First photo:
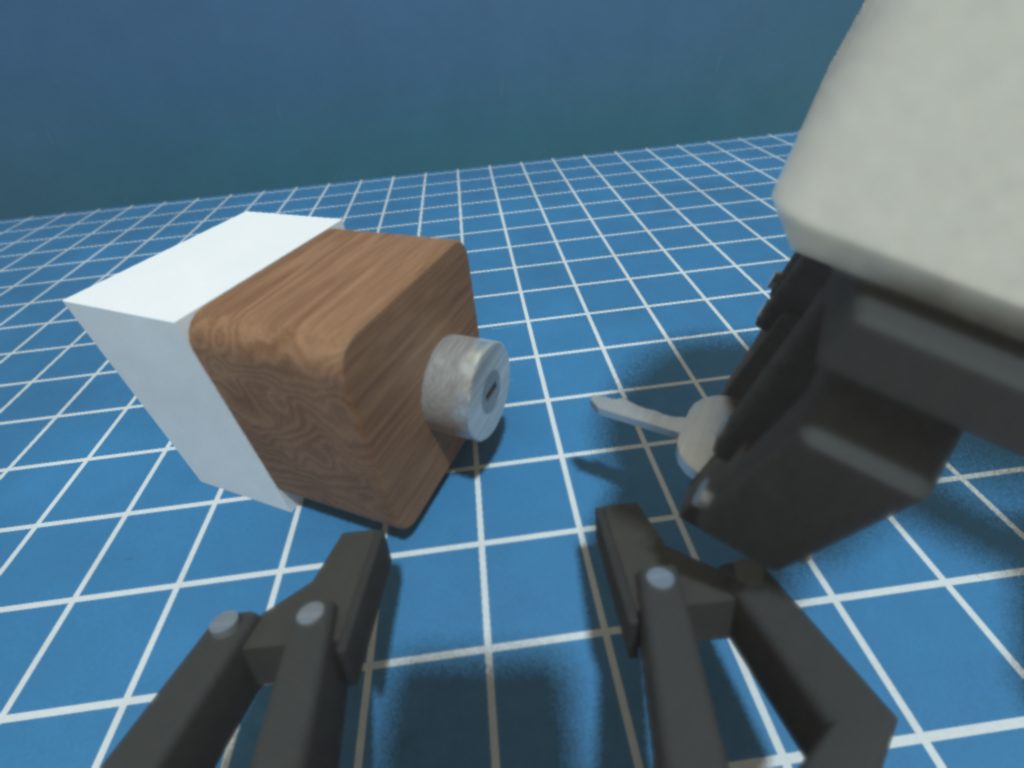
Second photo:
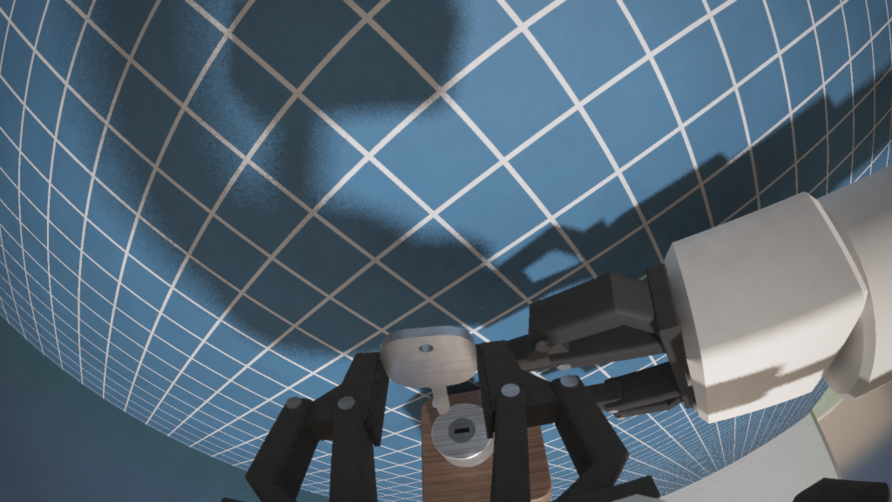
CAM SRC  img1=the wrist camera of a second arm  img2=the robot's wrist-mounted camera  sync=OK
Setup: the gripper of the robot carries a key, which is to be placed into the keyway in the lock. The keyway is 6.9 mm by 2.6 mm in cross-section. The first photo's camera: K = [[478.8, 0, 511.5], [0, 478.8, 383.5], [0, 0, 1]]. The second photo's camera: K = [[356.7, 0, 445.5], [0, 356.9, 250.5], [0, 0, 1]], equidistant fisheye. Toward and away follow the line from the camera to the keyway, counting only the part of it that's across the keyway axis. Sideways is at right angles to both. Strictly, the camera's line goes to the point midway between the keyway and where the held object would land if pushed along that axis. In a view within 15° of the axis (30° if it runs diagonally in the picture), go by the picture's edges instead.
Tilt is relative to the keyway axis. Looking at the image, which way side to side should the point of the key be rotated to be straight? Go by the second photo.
Right

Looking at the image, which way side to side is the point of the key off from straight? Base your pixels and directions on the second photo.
Left

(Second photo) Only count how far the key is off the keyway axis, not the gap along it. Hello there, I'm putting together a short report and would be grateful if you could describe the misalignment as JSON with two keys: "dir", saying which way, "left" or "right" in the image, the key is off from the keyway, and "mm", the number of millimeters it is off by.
{"dir": "left", "mm": 2.8}

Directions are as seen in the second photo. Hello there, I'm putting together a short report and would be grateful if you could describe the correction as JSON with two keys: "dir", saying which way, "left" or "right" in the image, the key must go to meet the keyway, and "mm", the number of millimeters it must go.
{"dir": "right", "mm": 2.8}

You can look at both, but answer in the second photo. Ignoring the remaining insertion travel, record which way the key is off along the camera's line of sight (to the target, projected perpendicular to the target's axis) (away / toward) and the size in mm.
Toward, 1.3 mm

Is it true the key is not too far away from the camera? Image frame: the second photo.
Yes

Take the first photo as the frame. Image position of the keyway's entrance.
[491, 391]

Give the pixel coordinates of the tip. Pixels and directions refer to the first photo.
[591, 399]

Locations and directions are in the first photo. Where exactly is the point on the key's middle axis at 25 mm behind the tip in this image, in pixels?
[692, 430]

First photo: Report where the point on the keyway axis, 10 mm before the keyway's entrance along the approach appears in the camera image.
[525, 398]

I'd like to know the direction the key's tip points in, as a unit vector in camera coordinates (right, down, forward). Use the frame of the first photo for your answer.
[-0.86, -0.27, 0.43]

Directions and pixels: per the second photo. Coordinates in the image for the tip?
[442, 411]

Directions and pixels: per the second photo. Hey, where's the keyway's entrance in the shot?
[461, 430]

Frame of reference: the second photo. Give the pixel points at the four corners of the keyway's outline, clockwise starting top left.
[453, 428], [469, 426], [469, 431], [454, 434]

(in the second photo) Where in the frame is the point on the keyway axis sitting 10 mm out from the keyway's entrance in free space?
[456, 422]

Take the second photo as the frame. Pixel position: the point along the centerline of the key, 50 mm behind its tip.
[423, 333]

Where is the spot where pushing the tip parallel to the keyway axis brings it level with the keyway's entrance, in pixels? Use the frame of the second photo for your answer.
[457, 435]

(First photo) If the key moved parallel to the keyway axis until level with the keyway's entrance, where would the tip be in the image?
[493, 380]
